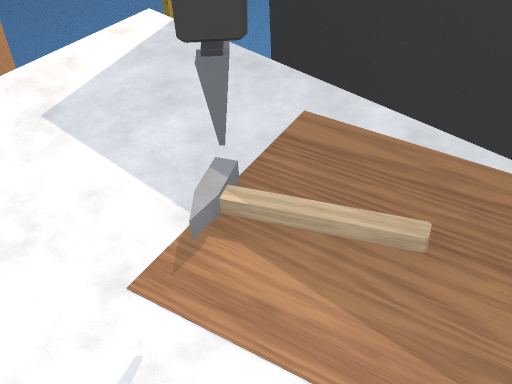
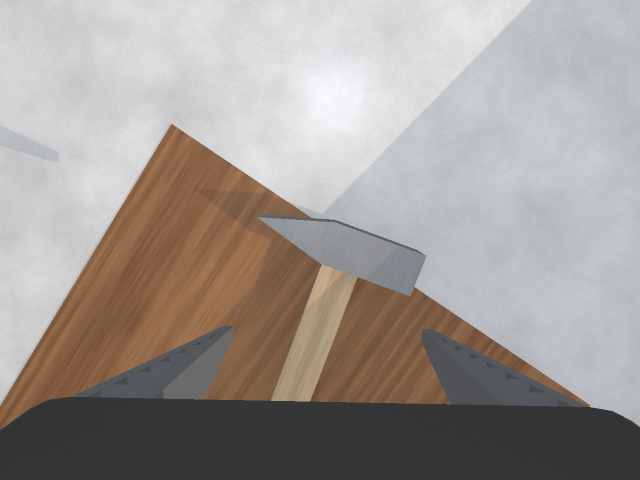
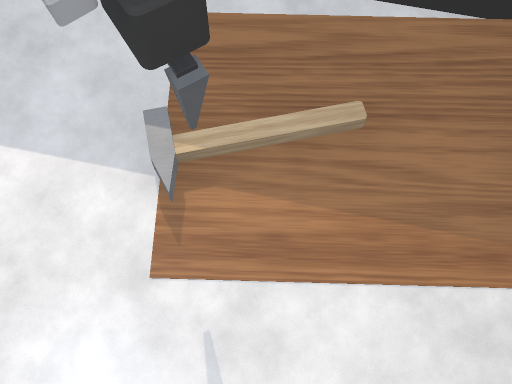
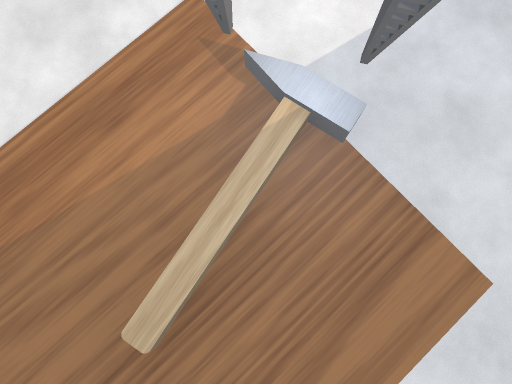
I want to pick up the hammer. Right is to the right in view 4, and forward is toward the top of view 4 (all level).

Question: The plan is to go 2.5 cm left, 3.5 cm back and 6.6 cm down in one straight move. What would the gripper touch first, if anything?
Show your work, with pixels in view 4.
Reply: Path of the gripper's tip: [295, 44] to [250, 147]
Height above the table: 11.0 cm to 4.4 cm
Nothing is in the way.
Answer: Nothing
